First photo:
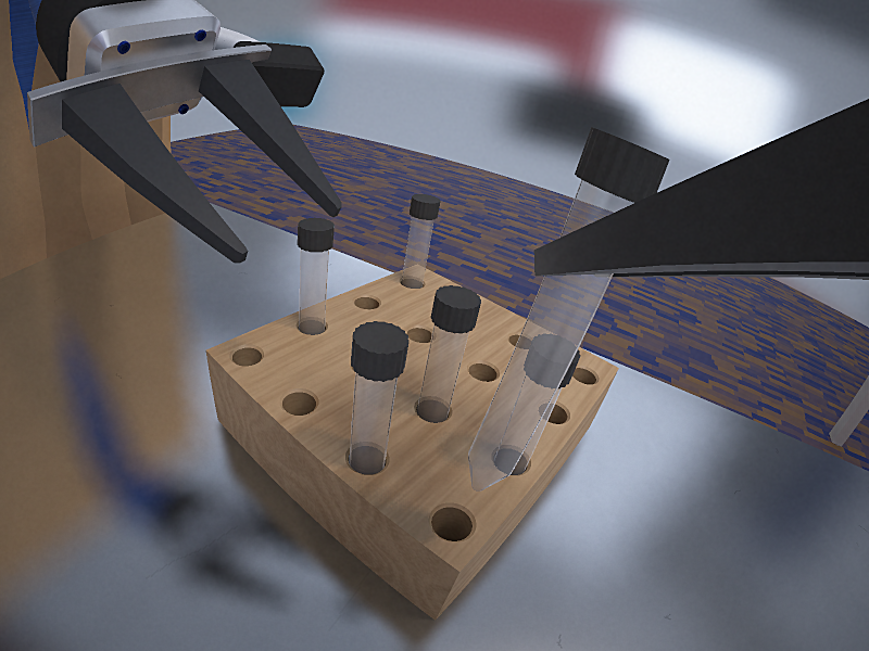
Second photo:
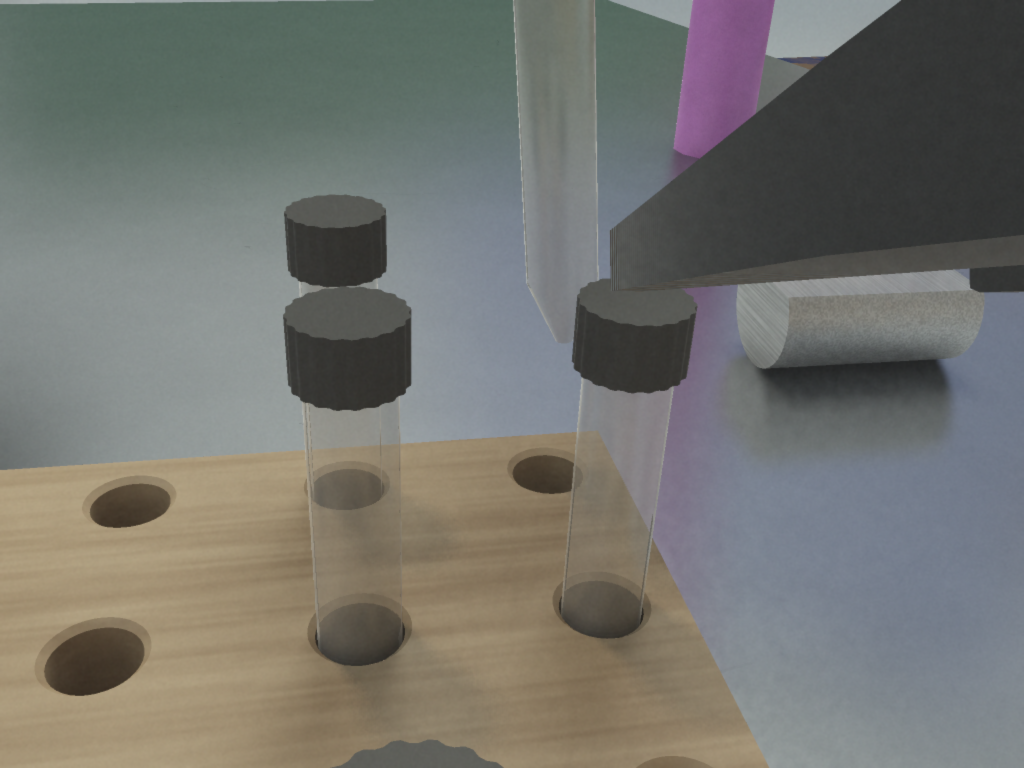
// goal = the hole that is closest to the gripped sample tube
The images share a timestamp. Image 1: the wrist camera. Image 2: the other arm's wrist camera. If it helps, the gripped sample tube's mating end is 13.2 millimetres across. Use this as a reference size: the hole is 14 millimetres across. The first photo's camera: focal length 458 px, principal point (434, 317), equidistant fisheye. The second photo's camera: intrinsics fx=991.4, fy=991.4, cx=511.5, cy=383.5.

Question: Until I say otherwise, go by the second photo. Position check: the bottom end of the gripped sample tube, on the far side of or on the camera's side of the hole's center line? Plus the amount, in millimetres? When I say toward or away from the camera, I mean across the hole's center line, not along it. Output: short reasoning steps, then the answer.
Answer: The second photo: tip at (564, 339), hole at (548, 469)
The first photo: tip at (477, 487), hole at (452, 522)
Let g be the gap along the axis, d the offset away from the second photo's camera, and s the offset to the right in the second photo
s ≈ 1.2 mm
In the second photo it looks 24.7 mm out along the axis: 0.83 g + 0.56 d = 24.7
In the first photo it looks 12.0 mm out along the axis: 0.57 g - 0.48 d - 0.67 s = 12.0
Solving: g = 26.5 mm, d = 4.8 mm
=> Far side, 4.8 mm
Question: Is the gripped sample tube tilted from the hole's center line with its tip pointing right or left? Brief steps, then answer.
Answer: Tip at (564, 339)
50 mm back along its center line: (556, 66)
If it were straight, that would be at (585, 68)
The difference has a component of 29.8 px left
At about 6.04 px/mm, that's 29.8 / 6.04 = 4.9 mm
Its tail end leans asin(4.9 / 50) = 6° that way, so its tip points right
=> Right
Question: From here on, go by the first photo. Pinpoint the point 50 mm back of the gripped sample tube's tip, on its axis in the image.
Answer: (546, 347)
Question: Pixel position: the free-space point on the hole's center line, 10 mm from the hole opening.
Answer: (458, 505)
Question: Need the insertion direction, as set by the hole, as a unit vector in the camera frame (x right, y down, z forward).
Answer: [-0.16, 0.84, 0.52]
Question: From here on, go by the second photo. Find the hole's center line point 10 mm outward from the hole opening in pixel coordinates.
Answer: (551, 426)
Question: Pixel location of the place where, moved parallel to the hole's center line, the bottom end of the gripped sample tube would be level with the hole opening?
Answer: (554, 457)
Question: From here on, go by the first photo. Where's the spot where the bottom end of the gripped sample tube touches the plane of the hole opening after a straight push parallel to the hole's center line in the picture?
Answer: (458, 533)
